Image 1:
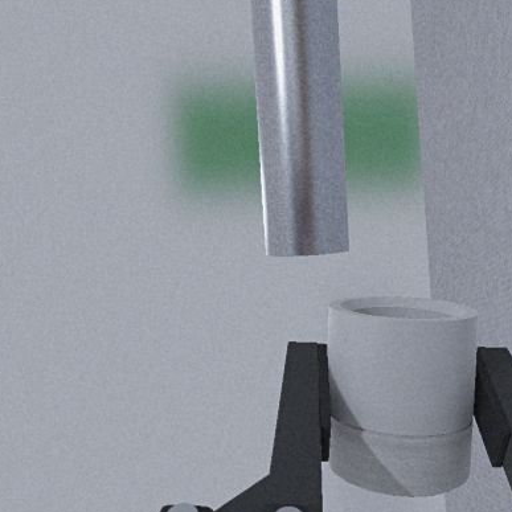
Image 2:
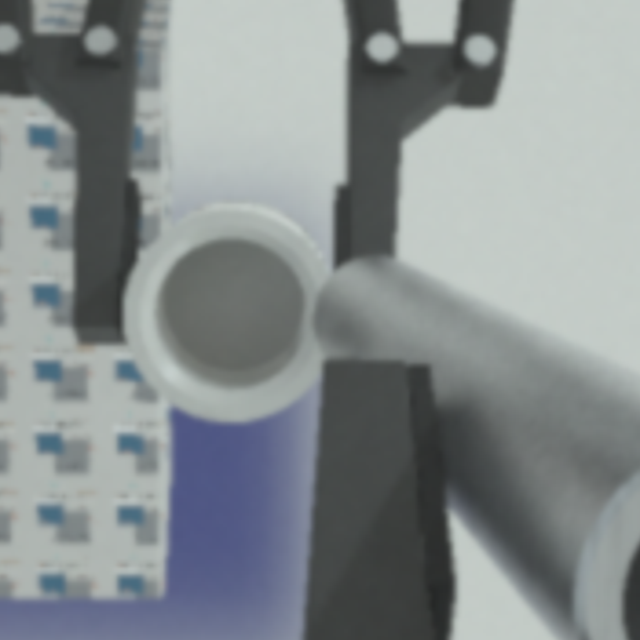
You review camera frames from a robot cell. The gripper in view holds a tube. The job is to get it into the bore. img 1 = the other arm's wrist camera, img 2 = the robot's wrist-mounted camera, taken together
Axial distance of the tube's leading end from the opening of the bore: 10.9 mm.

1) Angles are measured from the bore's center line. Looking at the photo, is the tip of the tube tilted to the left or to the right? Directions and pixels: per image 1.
To the right.
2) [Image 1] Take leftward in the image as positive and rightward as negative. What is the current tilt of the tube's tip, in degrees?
-5°
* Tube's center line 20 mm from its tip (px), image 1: (302, 151)
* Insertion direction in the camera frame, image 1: [-0.02, 1.00, 0.09]
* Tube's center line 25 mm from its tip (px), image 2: (408, 343)
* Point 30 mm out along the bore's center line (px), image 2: (223, 344)
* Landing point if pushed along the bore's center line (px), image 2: (371, 310)
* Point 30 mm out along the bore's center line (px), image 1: (407, 158)
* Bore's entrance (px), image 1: (401, 307)
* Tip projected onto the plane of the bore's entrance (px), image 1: (306, 305)
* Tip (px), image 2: (376, 319)
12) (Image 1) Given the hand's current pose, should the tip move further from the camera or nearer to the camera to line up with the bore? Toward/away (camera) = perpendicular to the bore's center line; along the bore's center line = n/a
Further
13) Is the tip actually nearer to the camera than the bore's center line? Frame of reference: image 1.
Yes
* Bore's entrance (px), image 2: (230, 315)
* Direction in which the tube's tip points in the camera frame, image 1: [0.06, 0.99, 0.09]
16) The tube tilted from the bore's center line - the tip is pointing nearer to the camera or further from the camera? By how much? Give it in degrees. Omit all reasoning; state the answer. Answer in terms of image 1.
1° further
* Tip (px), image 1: (307, 252)
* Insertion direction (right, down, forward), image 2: [0.01, -0.02, 1.00]
